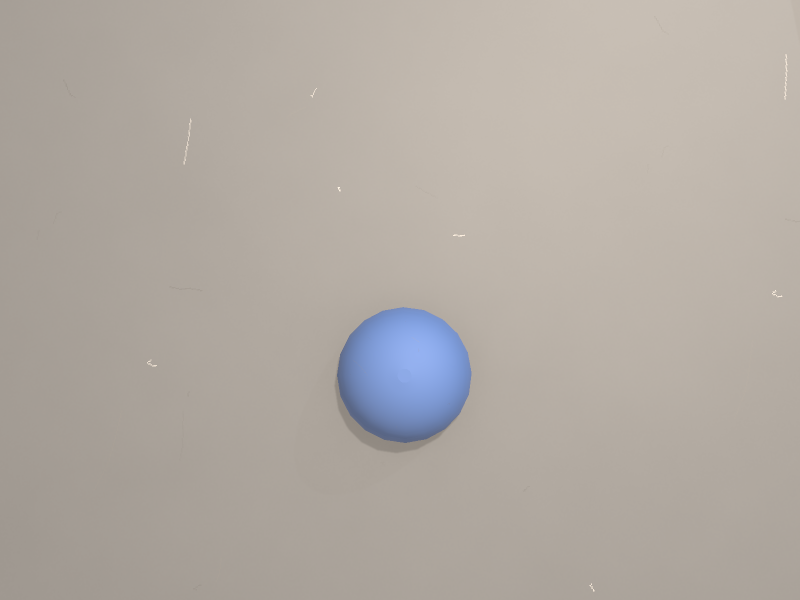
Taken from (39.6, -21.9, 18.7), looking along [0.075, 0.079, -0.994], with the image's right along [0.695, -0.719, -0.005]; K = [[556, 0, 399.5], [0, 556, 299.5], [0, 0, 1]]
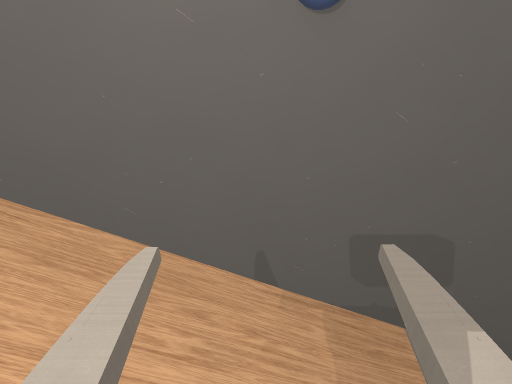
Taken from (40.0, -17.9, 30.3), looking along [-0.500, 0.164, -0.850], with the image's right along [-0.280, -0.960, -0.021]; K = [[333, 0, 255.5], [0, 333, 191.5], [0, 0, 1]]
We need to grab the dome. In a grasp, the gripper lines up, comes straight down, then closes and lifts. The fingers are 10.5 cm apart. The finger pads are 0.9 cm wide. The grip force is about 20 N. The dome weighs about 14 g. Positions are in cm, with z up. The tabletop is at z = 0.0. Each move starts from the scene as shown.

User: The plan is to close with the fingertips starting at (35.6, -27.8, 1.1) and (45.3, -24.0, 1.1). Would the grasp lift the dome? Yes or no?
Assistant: No

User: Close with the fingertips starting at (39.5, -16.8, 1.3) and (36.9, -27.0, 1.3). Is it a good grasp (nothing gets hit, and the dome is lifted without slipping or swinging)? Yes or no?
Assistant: No

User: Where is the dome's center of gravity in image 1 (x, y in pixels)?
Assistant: (404, 374)
